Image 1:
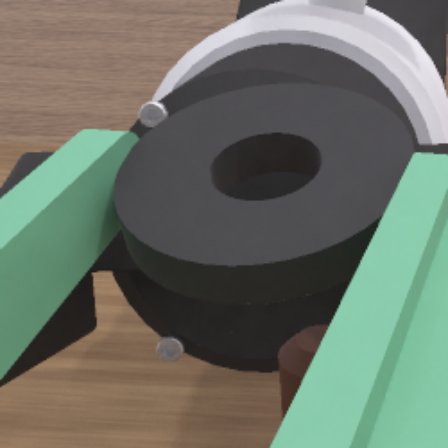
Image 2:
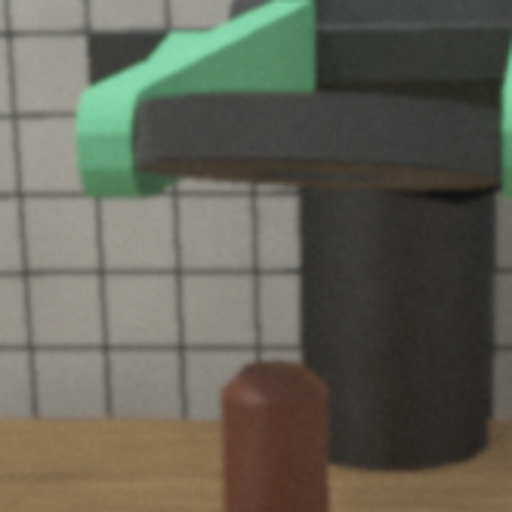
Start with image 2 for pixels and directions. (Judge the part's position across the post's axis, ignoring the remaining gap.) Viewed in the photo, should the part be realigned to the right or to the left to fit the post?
Left
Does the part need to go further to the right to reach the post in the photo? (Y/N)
N
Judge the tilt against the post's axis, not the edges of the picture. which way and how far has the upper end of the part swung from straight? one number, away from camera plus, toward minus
+12°
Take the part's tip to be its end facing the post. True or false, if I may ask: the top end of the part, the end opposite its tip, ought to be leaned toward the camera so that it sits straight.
True
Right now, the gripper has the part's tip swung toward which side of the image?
Left
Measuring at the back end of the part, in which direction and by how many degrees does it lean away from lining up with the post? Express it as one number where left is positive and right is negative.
-3°
